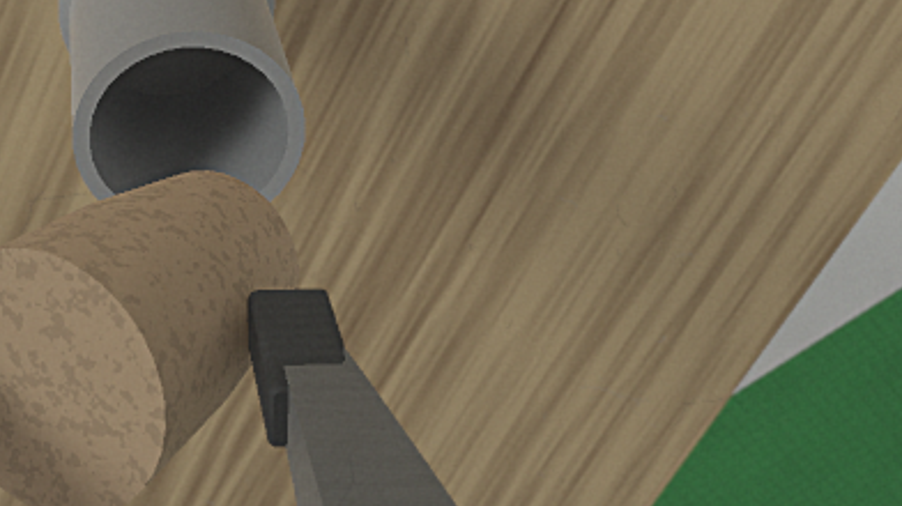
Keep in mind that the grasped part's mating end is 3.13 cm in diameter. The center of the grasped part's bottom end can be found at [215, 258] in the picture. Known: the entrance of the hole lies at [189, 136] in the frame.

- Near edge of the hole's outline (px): [173, 48]
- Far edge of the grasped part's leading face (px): [216, 342]
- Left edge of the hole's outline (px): [91, 153]
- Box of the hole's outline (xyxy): [90, 47, 288, 220]
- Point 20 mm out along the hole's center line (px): [200, 203]
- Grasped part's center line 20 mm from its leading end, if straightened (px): [231, 346]
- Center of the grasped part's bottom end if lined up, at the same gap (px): [207, 239]
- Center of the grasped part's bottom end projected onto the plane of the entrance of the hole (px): [196, 154]
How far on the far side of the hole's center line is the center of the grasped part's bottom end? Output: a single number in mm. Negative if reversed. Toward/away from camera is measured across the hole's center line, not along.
3
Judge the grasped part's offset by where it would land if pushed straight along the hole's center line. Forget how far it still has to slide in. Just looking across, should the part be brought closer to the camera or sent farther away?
closer
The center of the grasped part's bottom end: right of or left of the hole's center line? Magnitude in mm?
1 mm right
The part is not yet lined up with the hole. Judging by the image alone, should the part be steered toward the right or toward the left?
Toward the left
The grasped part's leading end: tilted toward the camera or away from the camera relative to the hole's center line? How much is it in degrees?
19 degrees away
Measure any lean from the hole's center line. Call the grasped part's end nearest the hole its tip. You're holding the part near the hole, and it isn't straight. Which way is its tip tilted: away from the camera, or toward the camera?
away
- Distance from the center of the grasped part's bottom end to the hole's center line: 3 mm
